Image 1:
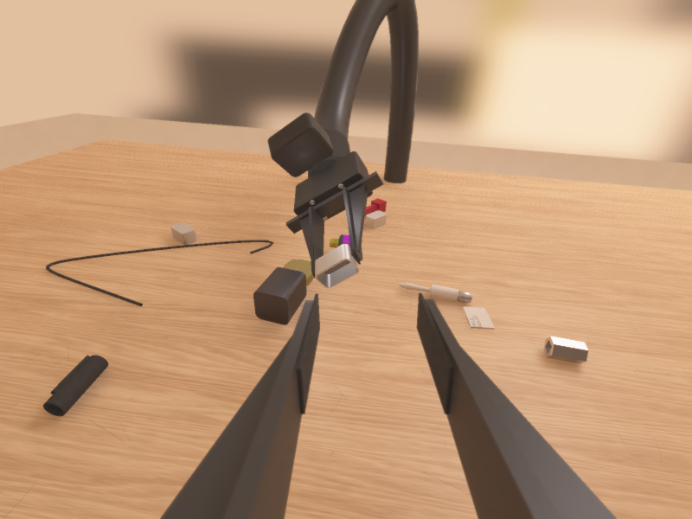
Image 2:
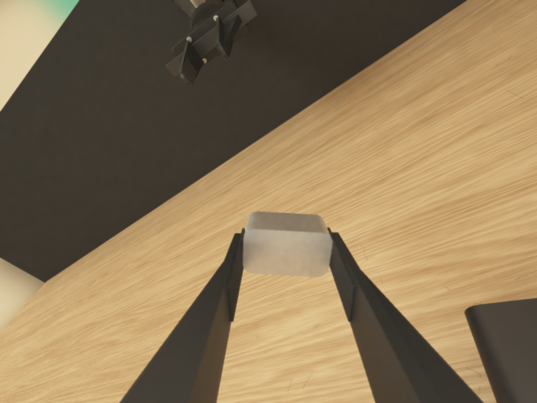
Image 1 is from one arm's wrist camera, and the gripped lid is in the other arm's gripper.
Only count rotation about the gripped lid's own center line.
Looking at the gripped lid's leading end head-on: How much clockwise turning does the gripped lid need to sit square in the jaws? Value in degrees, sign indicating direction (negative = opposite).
4

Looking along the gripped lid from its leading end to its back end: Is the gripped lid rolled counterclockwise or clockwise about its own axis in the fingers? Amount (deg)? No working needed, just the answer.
4° counterclockwise

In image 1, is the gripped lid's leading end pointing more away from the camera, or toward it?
Toward
